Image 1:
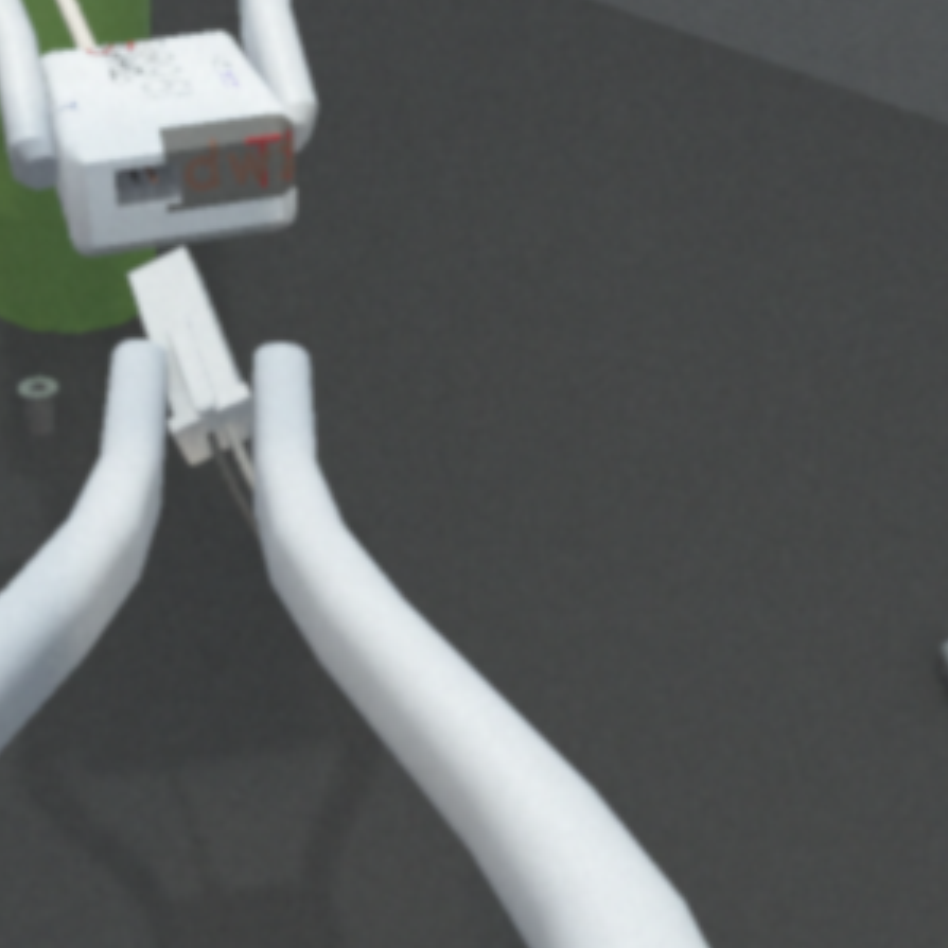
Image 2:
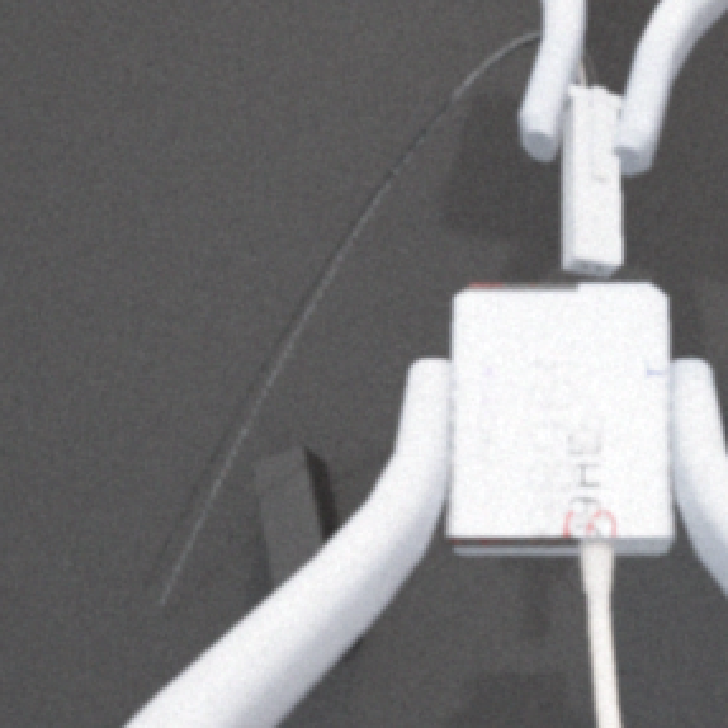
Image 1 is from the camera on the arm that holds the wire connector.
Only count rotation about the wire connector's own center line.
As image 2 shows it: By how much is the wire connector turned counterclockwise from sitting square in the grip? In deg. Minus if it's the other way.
-24
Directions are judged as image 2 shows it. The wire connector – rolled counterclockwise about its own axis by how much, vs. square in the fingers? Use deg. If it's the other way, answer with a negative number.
-24
